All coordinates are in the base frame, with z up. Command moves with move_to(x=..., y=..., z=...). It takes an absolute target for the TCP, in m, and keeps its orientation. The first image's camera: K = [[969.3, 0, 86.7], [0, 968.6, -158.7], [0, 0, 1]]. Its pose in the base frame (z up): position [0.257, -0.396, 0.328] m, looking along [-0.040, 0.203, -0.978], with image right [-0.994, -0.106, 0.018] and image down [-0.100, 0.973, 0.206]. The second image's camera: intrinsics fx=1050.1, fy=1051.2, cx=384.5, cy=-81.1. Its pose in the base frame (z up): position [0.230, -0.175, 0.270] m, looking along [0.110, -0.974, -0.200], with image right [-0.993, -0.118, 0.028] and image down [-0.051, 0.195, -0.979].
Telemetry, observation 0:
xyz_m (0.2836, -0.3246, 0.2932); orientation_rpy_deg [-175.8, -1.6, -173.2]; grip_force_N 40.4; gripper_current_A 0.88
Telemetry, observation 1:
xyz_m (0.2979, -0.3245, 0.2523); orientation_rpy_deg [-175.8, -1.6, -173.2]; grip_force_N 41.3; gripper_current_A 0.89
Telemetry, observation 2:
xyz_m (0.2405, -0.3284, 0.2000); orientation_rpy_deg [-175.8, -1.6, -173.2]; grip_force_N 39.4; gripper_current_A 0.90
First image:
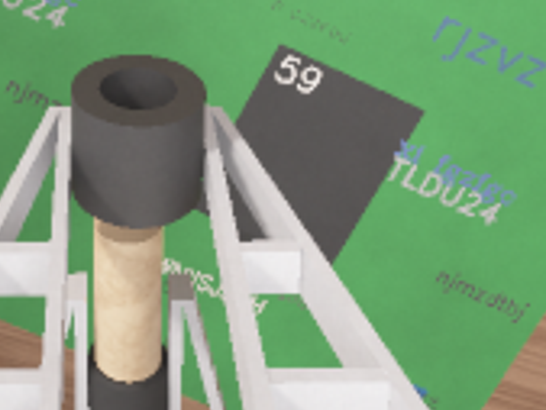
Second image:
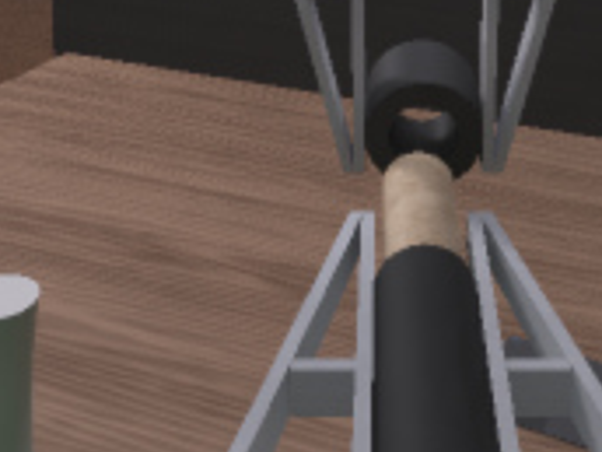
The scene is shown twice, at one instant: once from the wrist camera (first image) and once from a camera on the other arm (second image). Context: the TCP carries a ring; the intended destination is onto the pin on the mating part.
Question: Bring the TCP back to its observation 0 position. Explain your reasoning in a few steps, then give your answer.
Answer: Now at (0.2405, -0.3284, 0.2000)
Move by (0.0431, 0.0038, 0.0932)
x: 0.2405 + 0.0431 = 0.2836
y: -0.3284 + 0.0038 = -0.3246
z: 0.2000 + 0.0932 = 0.2932
Final answer: move_to(x=0.2836, y=-0.3246, z=0.2932)
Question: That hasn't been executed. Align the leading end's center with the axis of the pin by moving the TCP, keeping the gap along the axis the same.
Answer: move_to(x=0.2415, y=-0.3285, z=0.1966)
